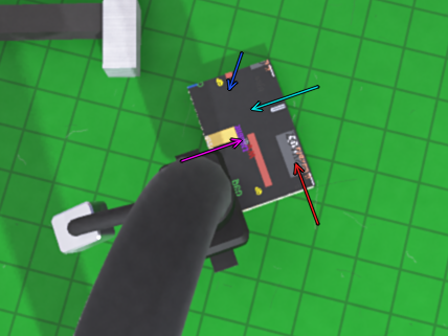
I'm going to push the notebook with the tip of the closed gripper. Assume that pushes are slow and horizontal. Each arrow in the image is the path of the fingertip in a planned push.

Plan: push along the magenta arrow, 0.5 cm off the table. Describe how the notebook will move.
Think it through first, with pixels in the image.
The push goes from (181, 161) to (240, 140).
In the image, it goes mostly right.
The center of mass is at (251, 136).
The push's line passes through the center of mass.
Pushing right, through the center of mass, slides it with almost no turn.
Answer: It slides along with almost no turn.
